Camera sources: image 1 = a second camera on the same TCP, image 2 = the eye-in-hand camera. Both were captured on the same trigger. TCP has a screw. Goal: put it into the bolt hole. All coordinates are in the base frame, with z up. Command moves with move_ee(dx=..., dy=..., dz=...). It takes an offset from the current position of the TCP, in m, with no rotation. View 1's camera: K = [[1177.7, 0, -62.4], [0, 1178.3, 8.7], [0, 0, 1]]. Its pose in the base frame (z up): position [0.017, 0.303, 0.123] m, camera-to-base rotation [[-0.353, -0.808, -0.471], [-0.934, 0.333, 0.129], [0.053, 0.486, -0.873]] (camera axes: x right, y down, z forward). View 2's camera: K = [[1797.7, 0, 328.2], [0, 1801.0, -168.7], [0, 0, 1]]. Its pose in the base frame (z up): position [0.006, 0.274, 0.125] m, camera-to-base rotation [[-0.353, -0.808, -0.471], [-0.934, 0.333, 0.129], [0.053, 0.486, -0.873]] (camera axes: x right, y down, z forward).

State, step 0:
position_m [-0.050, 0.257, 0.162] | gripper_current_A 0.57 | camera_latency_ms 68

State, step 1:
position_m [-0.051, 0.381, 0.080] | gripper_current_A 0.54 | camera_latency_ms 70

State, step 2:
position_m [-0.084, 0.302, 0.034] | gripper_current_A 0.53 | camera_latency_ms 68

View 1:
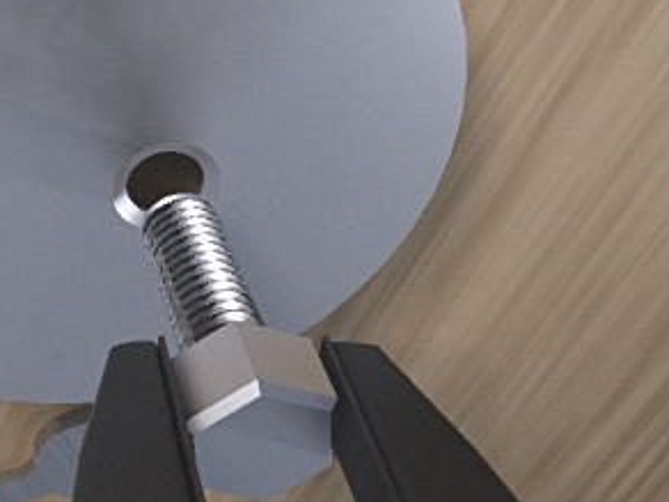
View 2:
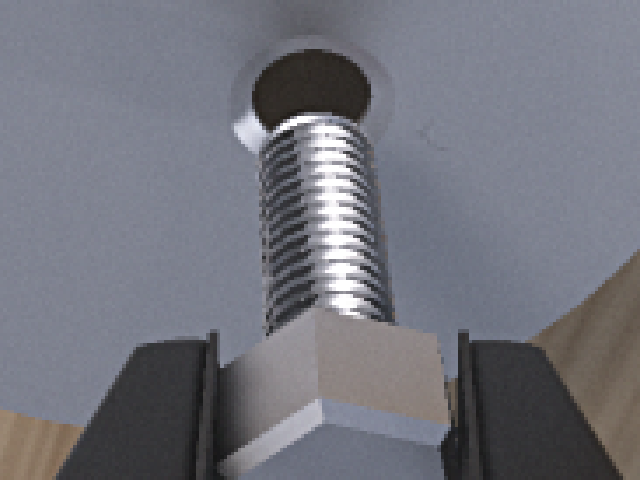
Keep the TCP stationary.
move_ee(dx=0.000, dy=0.000, dz=0.000)
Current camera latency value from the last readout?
68 ms
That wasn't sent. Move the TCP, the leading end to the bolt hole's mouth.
move_ee(dx=0.000, dy=0.000, dz=-0.007)
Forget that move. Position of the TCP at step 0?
[-0.050, 0.257, 0.162]
